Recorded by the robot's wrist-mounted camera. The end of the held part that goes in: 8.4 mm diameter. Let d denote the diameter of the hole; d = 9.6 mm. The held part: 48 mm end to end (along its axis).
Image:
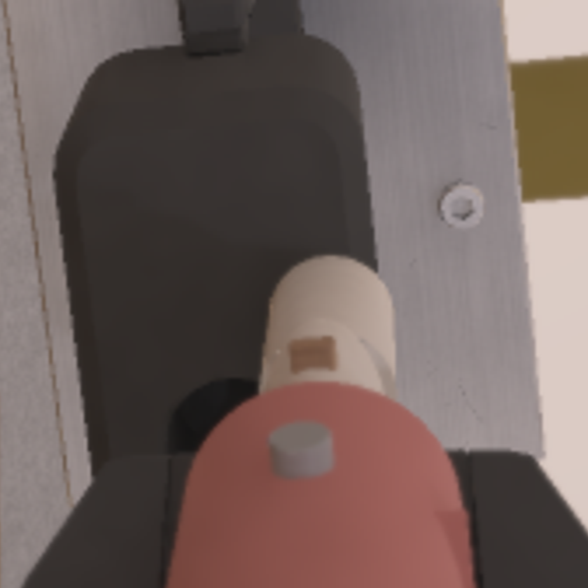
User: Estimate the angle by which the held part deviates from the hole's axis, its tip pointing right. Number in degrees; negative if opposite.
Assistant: 2
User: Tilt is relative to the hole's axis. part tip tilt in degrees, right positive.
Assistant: 2
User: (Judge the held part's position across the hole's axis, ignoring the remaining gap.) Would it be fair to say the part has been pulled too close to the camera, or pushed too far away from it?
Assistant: pulled
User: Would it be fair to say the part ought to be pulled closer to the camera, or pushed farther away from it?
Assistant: pushed
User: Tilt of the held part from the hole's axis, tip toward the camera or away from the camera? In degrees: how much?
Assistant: 0°
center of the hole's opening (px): (234, 447)
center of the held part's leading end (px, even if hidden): (331, 312)
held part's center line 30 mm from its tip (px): (321, 545)
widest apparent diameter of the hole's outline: 139 px
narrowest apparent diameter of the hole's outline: 131 px
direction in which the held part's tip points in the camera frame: [0.02, -0.15, 0.99]
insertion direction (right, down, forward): [-0.01, -0.14, 0.99]
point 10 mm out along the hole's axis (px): (228, 521)
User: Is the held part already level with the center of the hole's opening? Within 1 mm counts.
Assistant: yes
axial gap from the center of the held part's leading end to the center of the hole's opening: 0 mm
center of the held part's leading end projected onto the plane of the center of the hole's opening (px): (331, 311)
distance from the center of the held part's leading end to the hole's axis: 12 mm
